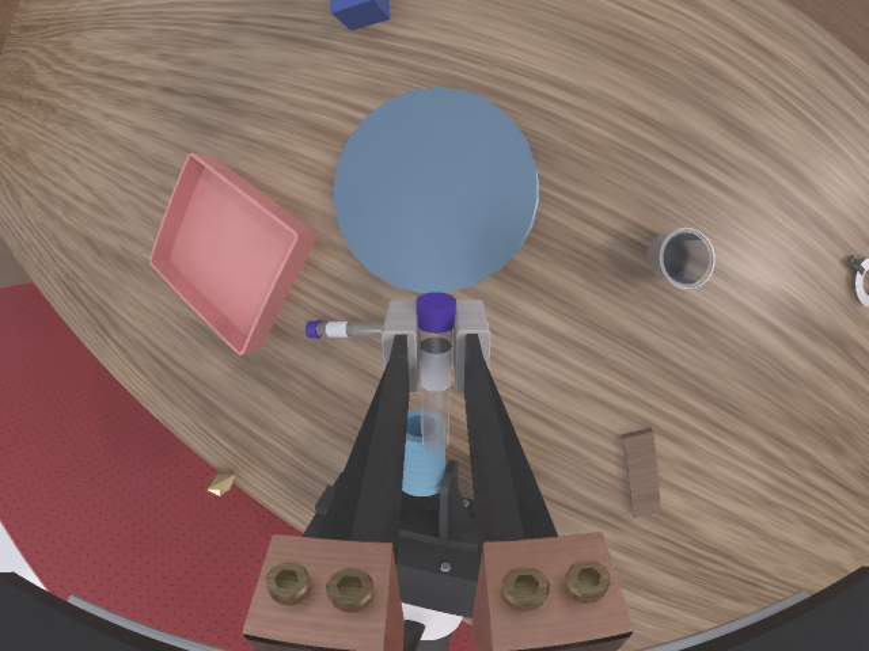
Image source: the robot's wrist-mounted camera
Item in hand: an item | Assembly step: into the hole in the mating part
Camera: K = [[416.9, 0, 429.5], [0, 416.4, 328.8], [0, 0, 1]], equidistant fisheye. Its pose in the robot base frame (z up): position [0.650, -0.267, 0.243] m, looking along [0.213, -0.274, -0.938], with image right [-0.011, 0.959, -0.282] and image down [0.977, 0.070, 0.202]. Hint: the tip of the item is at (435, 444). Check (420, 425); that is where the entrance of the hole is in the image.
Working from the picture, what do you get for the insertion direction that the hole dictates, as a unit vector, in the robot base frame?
[0.96, -0.05, -0.26]
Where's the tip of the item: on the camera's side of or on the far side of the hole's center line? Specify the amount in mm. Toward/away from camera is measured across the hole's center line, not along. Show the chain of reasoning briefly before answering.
Tip at (435, 444), hole at (420, 425)
Gap along the axis ≈ 0.9 mm
Pushed straight in, it lands at (435, 445)
Its miss has a component of 20.6 px towards the camera
Scale that way ≈ 1.68 px/mm
Offset = 20.6 / 1.68 = 12.3 mm
Final answer: camera's side, 12.3 mm
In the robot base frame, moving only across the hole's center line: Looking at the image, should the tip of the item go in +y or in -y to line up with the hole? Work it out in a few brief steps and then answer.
Move right ≈ -5.7 mm, along [-0.03, 0.95, -0.30]
Move away from the camera ≈ 12.3 mm, along [-0.26, -0.29, -0.92]
y: -5.7 × 0.95 + 12.3 × -0.29 = -9.0 mm
Final answer: -y
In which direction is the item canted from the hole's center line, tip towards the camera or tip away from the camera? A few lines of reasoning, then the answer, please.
If it were straight, the item would be seen about 47° from end-on
It's seen about 45° from end-on
Its tail end leans 47 - 45 = 2° towards the camera, so its tip points away from the camera
Final answer: away
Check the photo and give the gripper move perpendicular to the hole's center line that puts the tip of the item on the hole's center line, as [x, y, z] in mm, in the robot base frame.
[-3.1, -9.1, -9.6]
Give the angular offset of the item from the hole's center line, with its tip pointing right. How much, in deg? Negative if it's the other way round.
0
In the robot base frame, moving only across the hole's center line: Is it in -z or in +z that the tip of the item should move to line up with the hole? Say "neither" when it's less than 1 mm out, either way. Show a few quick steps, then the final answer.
Move right ≈ -5.7 mm, along [-0.03, 0.95, -0.30]
Move away from the camera ≈ 12.3 mm, along [-0.26, -0.29, -0.92]
z: -5.7 × -0.3 + 12.3 × -0.92 = -9.6 mm
Final answer: -z
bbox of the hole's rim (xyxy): [403, 415, 436, 436]
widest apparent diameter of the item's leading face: 24 px
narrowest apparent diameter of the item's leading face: 16 px
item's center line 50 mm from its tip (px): (436, 330)
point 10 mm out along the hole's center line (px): (419, 406)
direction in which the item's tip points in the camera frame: [0.00, 0.87, 0.49]
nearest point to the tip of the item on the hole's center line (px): (420, 423)
